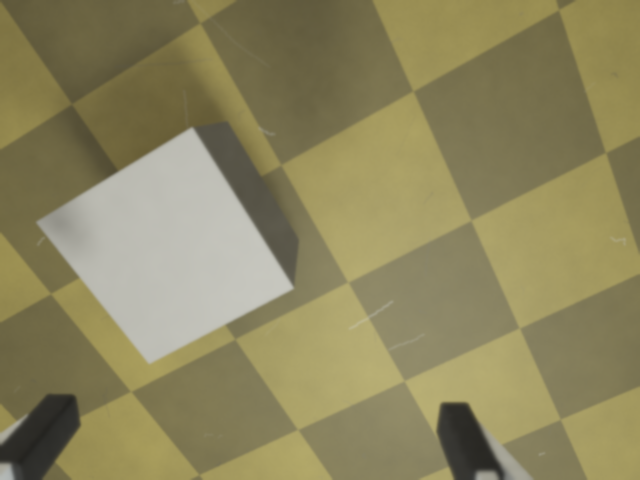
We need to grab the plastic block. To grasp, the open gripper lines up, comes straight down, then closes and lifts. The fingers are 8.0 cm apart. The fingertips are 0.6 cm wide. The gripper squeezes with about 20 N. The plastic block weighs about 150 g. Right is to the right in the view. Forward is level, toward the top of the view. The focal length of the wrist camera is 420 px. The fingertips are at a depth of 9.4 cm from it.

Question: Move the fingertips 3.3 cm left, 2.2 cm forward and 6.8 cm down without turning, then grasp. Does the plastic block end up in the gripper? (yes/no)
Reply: yes

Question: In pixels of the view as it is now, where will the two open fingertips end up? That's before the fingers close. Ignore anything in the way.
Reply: [77, 231] and [301, 237]

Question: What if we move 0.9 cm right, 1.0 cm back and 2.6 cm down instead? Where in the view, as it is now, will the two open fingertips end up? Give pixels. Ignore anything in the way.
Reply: [166, 376] and [442, 382]

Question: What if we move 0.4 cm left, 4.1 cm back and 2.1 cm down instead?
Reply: [128, 475] and [393, 479]

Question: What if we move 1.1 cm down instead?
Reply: [102, 380] and [425, 386]

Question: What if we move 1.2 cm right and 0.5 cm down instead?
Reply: [144, 393] and [482, 400]
